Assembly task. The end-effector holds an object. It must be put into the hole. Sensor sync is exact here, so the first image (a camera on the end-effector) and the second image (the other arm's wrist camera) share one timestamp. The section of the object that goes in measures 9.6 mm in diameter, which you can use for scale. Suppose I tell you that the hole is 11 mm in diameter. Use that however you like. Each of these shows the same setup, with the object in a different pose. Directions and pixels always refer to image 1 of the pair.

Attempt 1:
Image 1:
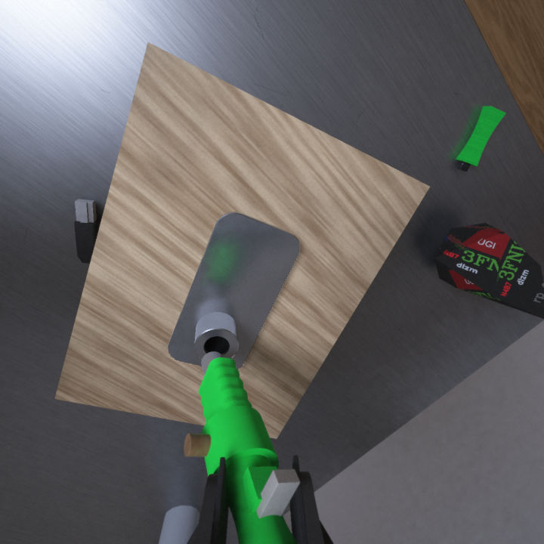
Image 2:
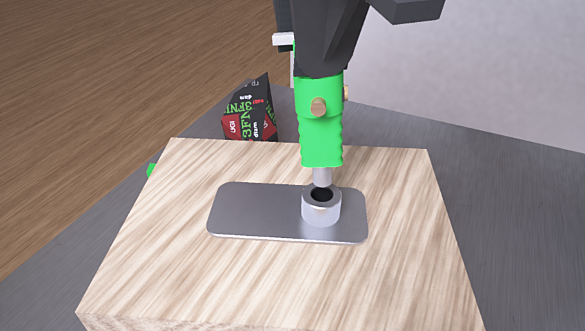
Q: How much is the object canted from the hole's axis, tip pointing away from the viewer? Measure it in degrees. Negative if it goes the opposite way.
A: 2
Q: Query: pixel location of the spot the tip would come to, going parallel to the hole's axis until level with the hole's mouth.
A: (212, 345)

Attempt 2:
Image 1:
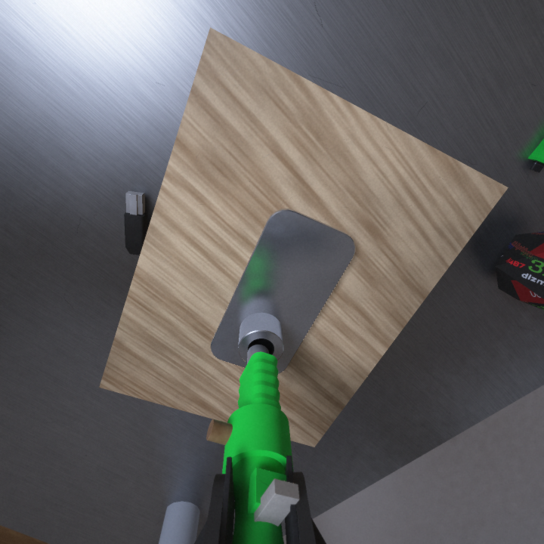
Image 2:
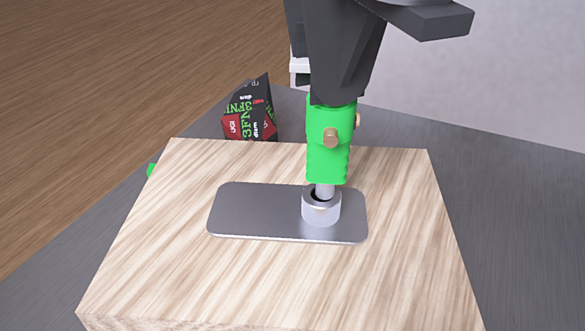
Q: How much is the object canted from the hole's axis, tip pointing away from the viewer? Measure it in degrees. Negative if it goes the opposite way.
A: 0
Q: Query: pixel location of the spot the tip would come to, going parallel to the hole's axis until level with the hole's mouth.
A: (258, 351)

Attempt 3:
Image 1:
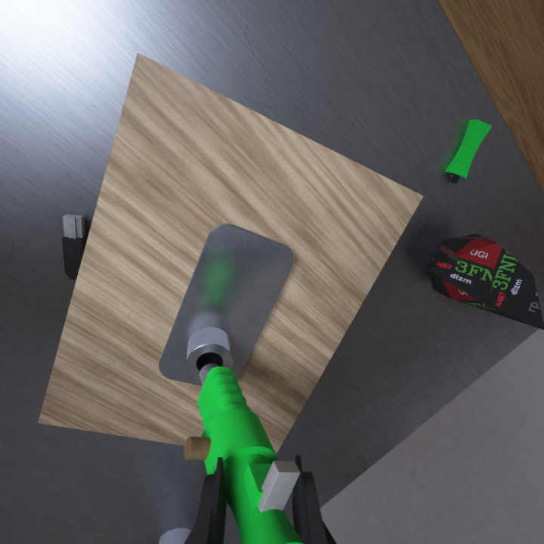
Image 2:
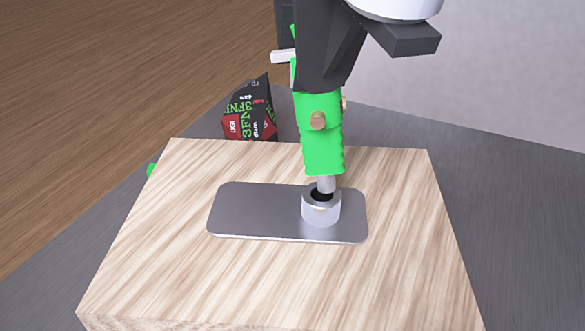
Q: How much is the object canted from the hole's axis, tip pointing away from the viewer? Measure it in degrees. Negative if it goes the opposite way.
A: 5
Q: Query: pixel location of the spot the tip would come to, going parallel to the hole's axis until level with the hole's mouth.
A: (210, 367)

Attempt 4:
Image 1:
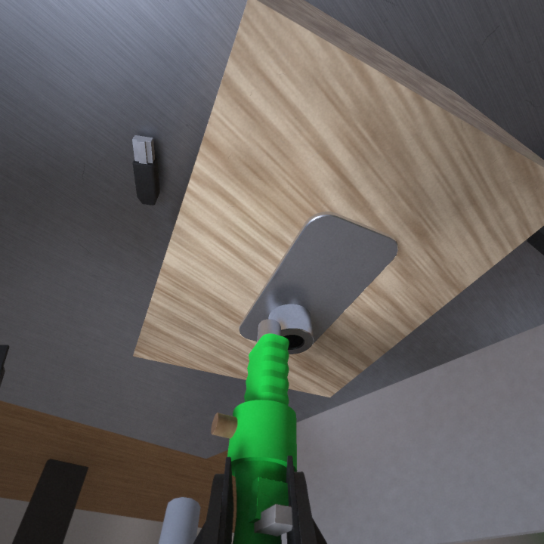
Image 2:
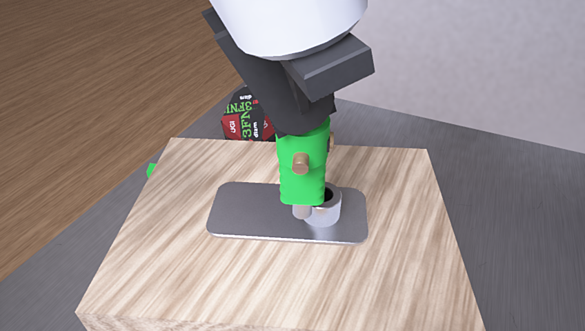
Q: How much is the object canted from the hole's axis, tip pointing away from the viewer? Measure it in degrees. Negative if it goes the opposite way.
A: 2
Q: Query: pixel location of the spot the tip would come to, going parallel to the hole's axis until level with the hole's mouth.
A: (269, 322)

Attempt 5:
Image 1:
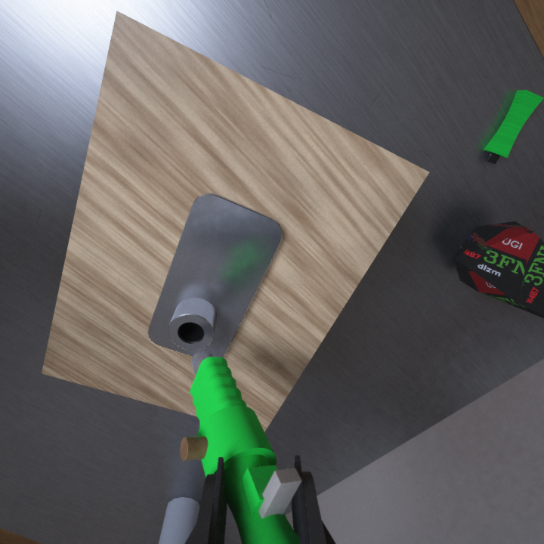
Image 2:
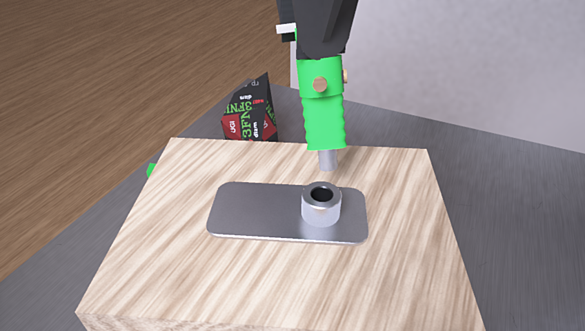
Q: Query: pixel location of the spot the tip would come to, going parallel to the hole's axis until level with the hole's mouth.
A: (205, 343)

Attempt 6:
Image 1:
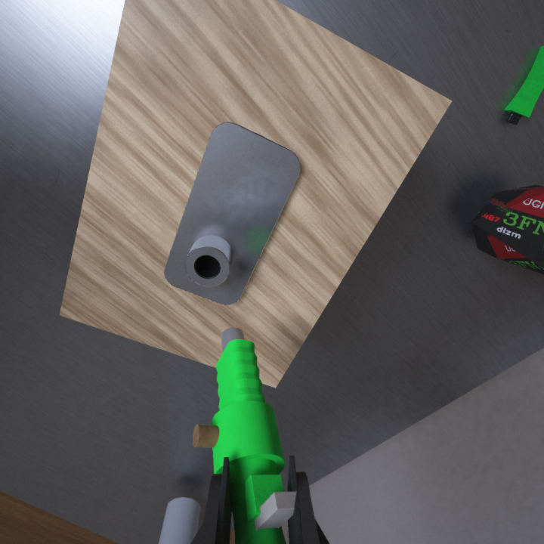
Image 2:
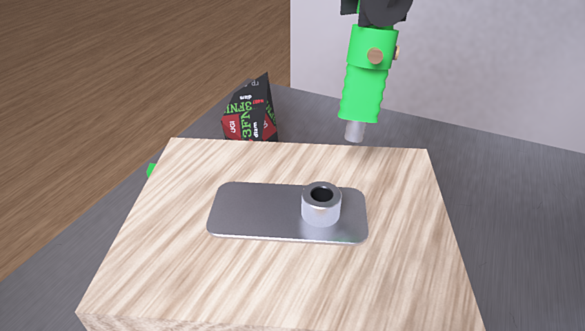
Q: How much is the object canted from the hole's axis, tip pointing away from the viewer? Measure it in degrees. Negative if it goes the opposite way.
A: -8
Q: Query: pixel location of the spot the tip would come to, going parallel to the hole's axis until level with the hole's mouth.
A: (236, 308)
